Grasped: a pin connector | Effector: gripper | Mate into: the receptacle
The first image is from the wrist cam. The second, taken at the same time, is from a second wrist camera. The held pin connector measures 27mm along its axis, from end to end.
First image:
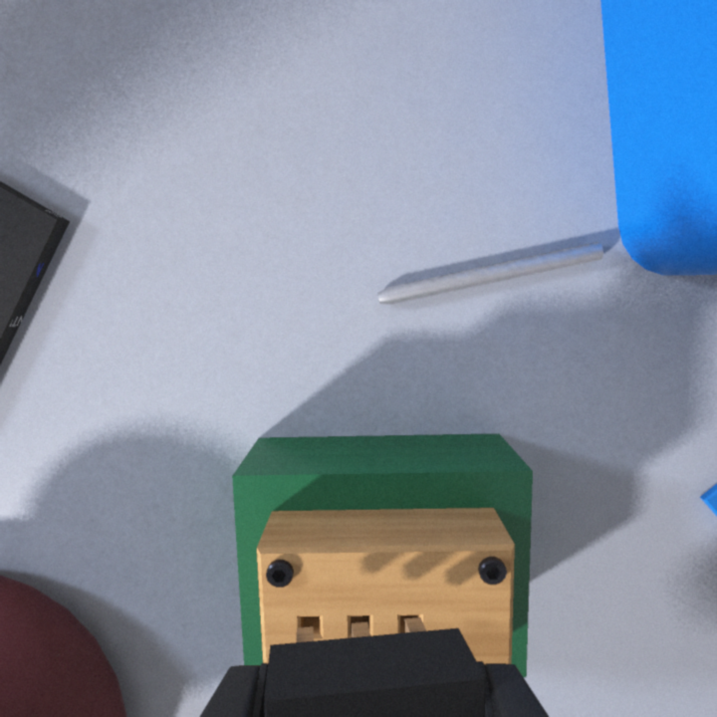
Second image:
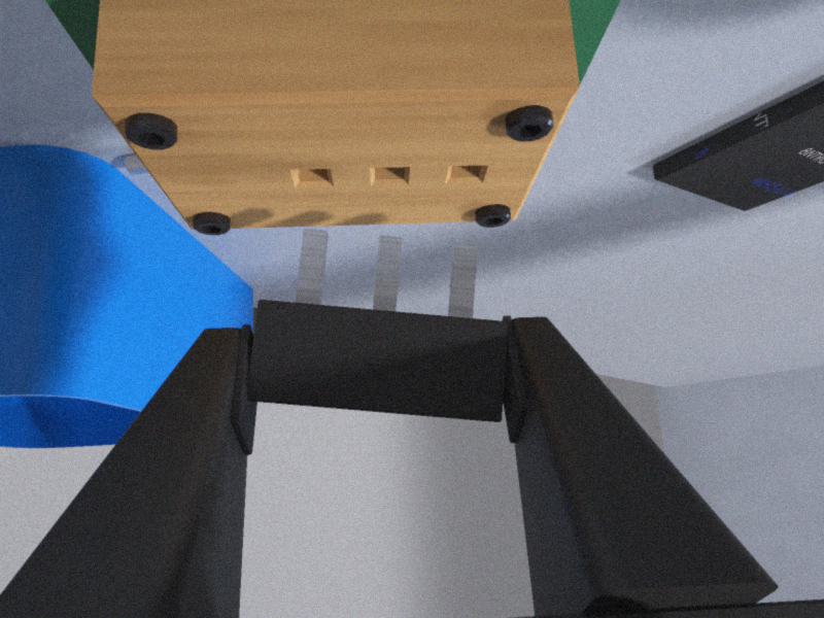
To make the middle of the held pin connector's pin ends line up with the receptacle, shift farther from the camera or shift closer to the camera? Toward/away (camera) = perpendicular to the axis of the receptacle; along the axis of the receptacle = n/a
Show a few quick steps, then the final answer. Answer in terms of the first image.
The first image: leading end at (359, 630), receptacle at (360, 626)
The second image: leading end at (391, 239), receptacle at (389, 176)
Let g be the gap along the axis, d the offset away from the first image's camera, and s the offset to the right in the first image
s ≈ -0.1 mm
In the first image it looks 0.8 mm out along the axis: 0.6 g + 0.8 d = 0.8
In the second image it looks 9.8 mm out along the axis: 0.89 g - 0.45 d - 0.03 s = 9.8
Solving: g = 8.3 mm, d = -5.3 mm
Answer: farther
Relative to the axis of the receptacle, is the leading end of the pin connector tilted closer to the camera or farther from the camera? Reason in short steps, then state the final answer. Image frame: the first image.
If it were straight, the pin connector would be seen about 37° from end-on
It's seen about 31° from end-on
Its rear end leans 37 - 31 = 6° closer to the camera, so its leading end points farther from the camera
Answer: farther
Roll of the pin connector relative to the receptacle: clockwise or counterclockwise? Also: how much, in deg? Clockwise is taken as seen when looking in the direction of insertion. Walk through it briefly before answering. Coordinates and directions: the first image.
Across its leading end, its midline runs from (296, 636) to (420, 625)
Matched to the receptacle, that would run from (296, 636) to (420, 625)
So it's rolled about 0°
Answer: 0 degrees
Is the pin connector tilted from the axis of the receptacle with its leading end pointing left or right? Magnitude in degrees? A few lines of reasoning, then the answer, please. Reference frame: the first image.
Leading end at (359, 630)
20 mm back along its center line: (372, 694)
If it were straight, that would be at (358, 706)
The difference has a component of 13.4 px right
At about 5.53 px/mm, that's 13.4 / 5.53 = 2.4 mm
Its rear end leans asin(2.4 / 20) = 7° that way, so its leading end points left
Answer: left, 7 degrees
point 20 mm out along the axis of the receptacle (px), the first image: (359, 695)
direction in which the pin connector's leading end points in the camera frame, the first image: [-0.11, -0.03, 0.99]
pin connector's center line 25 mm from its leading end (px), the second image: (376, 395)
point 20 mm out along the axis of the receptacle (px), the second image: (395, 299)
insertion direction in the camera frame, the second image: [-0.05, -0.97, 0.26]
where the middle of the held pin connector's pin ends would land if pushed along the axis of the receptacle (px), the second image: (389, 191)
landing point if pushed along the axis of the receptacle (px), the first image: (360, 606)
